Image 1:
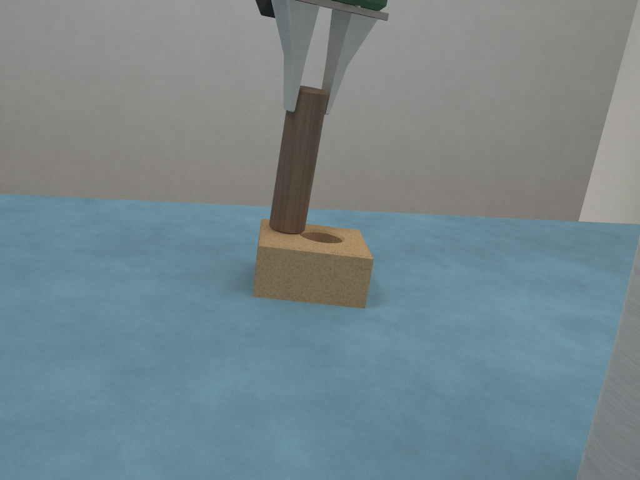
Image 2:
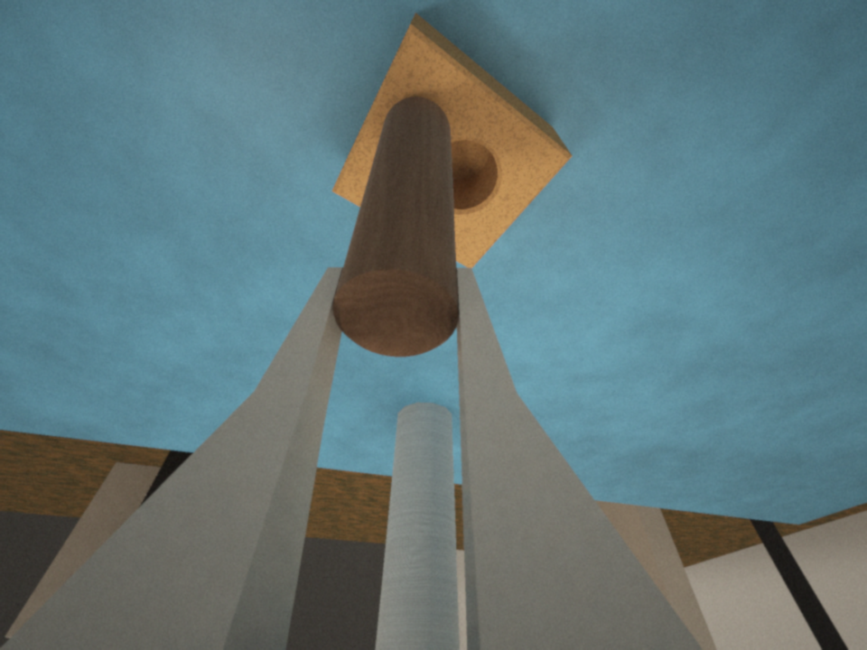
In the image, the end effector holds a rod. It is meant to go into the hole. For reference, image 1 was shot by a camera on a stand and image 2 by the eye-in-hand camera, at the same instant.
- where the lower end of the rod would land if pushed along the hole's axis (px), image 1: (286, 230)
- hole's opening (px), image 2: (462, 178)
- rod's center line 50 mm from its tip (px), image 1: (295, 172)
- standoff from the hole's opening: 0.9 mm

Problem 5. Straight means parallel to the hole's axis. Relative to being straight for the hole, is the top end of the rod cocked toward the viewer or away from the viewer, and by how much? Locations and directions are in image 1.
Toward the viewer, 3°

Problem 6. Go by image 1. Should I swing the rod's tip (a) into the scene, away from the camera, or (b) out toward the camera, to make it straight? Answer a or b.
b
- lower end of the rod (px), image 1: (286, 229)
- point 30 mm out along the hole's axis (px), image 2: (465, 207)
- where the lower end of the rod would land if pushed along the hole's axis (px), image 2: (417, 132)
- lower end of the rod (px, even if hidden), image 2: (417, 133)
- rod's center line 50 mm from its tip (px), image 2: (411, 186)
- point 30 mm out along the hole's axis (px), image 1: (327, 201)
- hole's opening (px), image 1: (322, 236)

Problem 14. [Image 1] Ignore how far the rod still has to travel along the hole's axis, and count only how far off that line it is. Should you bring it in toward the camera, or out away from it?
In toward the camera

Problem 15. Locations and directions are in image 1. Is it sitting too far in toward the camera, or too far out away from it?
Too far out away from it

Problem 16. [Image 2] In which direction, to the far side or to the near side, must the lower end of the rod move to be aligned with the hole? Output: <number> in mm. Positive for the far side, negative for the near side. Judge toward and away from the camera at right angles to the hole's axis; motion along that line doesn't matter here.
+22.2
